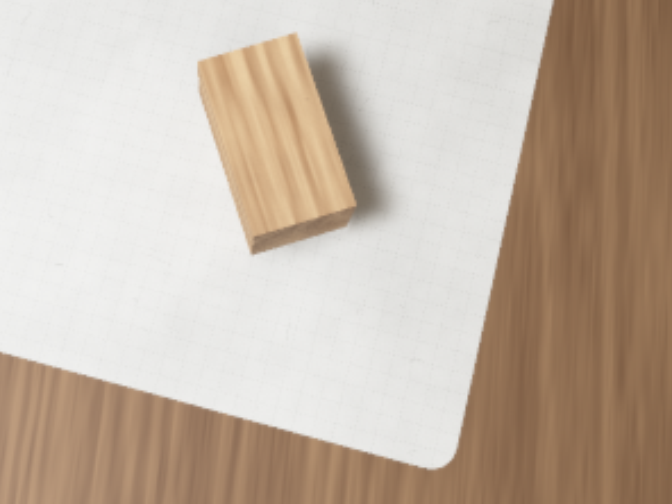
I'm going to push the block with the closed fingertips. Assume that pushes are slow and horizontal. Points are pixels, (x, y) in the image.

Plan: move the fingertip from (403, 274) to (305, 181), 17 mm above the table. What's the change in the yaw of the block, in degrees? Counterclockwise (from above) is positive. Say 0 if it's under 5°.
0
